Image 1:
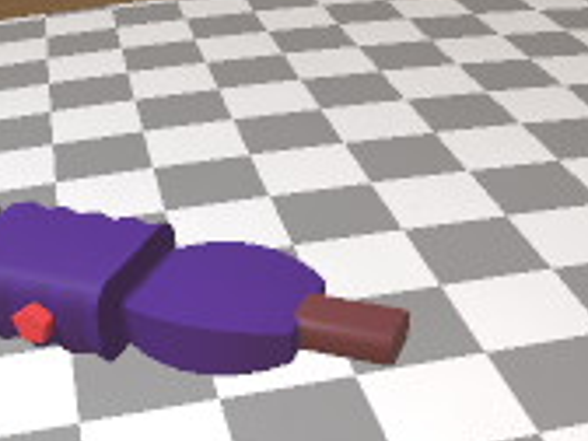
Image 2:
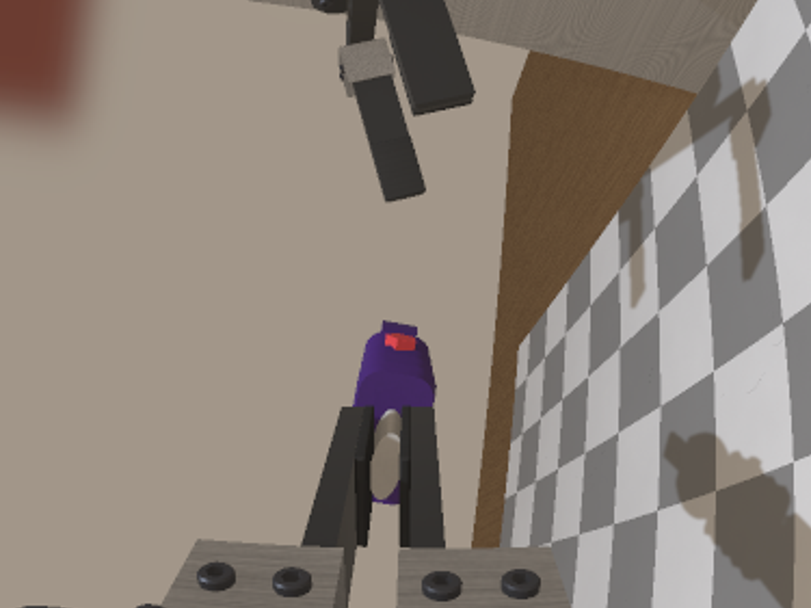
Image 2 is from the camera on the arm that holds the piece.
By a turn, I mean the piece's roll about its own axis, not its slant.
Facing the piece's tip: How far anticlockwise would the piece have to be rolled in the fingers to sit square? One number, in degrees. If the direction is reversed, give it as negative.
-11
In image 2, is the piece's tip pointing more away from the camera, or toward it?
away
